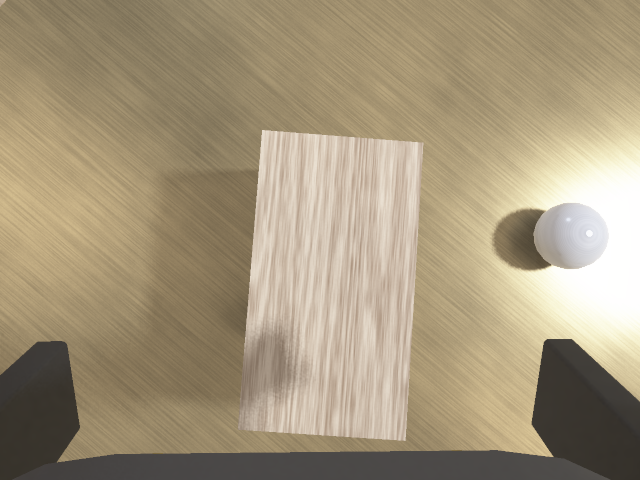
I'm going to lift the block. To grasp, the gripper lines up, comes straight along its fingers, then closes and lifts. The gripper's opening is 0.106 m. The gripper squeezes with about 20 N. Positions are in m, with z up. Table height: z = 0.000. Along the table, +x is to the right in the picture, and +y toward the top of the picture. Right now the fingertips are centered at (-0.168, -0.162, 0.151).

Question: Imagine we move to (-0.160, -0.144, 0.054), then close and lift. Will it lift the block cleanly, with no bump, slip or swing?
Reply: Yes.
